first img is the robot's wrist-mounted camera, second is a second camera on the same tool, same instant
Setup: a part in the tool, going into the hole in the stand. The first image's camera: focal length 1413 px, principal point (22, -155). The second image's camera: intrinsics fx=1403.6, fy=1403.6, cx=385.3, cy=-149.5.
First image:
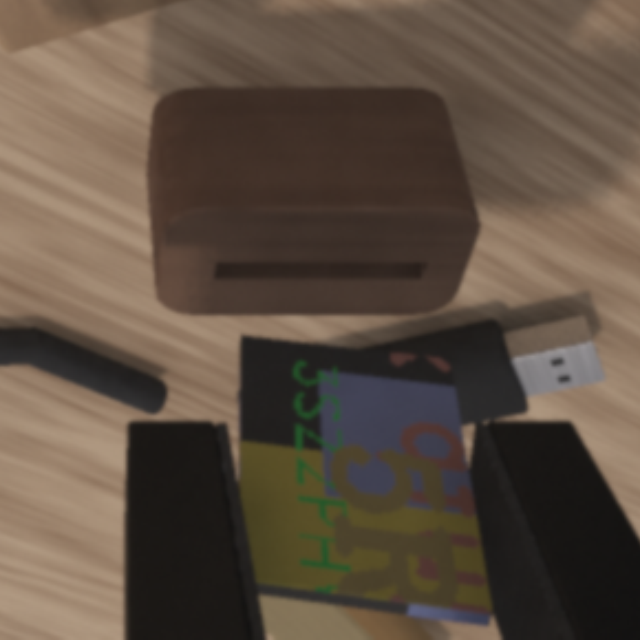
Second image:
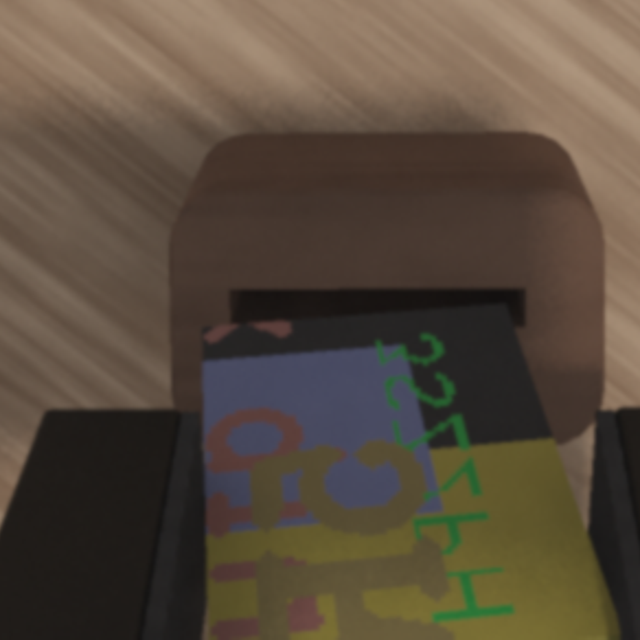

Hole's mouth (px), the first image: (319, 271)
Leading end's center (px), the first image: (343, 352)
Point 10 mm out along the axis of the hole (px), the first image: (333, 347)
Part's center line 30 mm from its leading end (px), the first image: (362, 584)
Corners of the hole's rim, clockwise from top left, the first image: (216, 263), (427, 263), (422, 279), (213, 279)
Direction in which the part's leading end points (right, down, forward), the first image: [0.14, -0.44, 0.89]
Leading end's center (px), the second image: (355, 325)
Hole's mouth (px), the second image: (377, 308)
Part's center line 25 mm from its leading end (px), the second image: (402, 577)
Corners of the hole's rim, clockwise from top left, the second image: (229, 289), (526, 287), (526, 327), (229, 328)
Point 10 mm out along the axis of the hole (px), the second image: (376, 358)
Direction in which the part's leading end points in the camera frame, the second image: [-0.14, -0.31, 0.94]
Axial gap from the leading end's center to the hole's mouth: 9.2 mm
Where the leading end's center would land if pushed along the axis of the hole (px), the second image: (358, 280)
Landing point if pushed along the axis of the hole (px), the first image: (330, 282)
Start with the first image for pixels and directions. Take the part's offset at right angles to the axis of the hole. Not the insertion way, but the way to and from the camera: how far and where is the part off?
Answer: 2.7 mm too far from the camera
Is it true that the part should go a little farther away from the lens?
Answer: No
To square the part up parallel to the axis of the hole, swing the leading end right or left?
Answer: Left
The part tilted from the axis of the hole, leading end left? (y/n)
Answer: No
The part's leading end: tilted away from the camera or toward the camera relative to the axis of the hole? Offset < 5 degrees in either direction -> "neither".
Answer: Away
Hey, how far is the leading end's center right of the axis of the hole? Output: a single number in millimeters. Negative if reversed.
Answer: 1.0
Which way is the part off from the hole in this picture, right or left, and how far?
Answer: Right, 1.0 mm
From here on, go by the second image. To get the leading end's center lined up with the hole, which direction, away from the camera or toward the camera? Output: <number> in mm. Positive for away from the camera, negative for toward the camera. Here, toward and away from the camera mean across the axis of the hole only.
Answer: 2.3
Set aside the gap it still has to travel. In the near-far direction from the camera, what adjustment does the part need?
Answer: Move it farther from the camera.
